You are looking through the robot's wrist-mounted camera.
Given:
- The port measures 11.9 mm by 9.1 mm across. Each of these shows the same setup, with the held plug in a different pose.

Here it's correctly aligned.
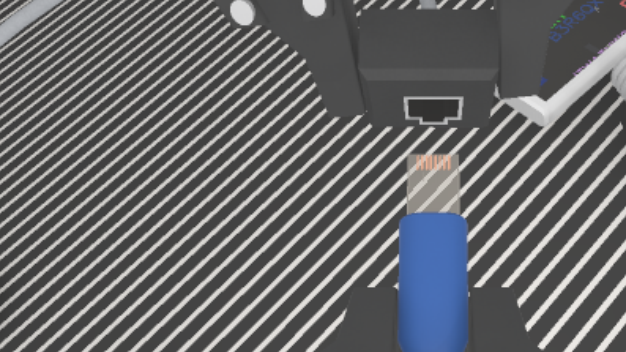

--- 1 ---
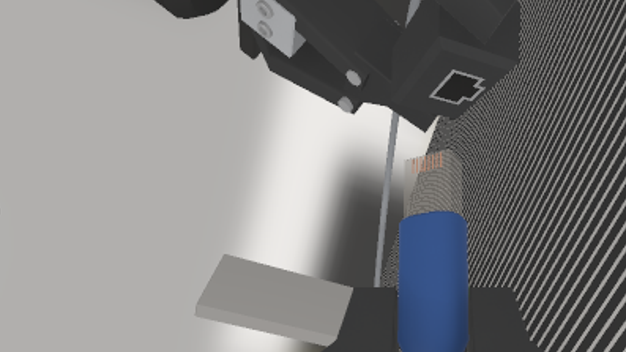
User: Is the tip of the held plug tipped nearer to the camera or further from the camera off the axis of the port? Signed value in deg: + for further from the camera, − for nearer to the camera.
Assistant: 7
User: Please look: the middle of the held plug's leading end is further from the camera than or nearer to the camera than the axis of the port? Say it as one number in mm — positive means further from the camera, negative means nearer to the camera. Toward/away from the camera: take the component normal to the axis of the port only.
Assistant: -8.6

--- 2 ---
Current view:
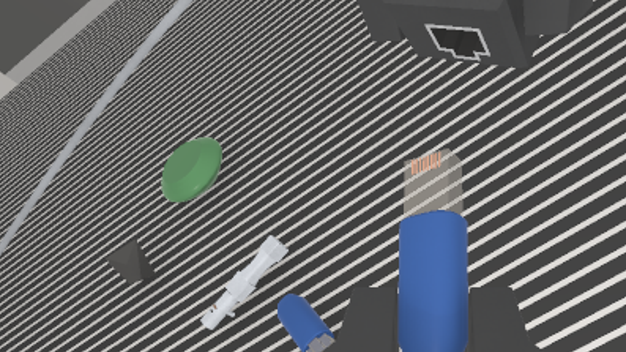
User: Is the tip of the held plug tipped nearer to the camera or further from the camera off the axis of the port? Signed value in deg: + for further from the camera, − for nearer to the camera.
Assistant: 14
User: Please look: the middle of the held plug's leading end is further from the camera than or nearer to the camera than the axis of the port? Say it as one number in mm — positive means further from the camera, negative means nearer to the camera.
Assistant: 4.1

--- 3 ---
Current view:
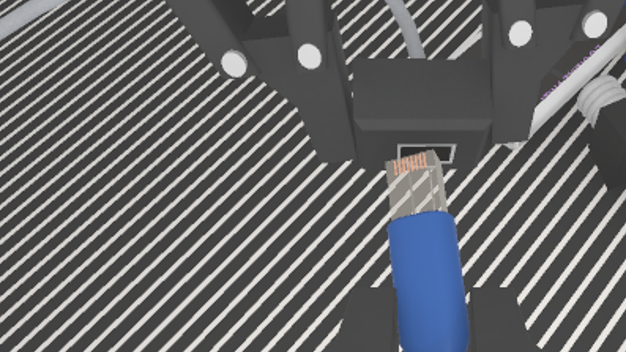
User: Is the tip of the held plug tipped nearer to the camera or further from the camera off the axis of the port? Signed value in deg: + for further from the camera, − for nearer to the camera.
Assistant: 0
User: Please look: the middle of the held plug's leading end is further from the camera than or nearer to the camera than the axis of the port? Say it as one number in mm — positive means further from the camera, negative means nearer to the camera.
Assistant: -2.7
